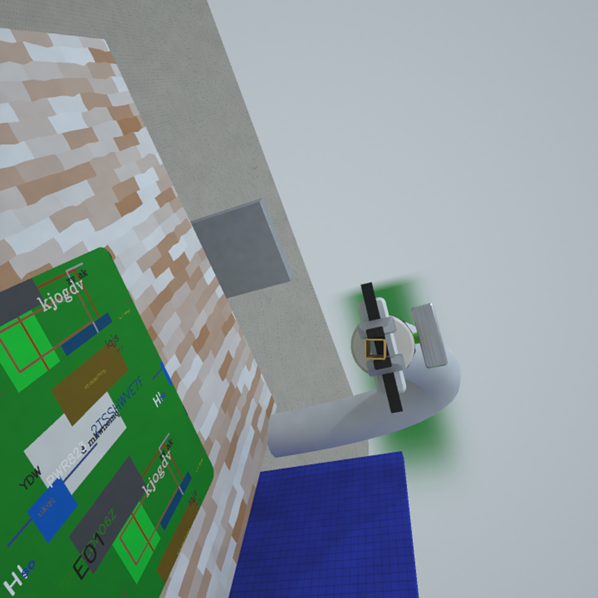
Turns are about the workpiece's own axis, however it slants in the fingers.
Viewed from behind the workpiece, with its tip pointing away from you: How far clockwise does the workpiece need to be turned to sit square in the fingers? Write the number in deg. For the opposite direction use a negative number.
14
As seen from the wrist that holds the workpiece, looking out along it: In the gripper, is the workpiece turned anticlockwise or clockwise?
anticlockwise
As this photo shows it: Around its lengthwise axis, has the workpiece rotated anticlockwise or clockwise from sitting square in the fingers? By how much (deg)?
clockwise, 14 degrees
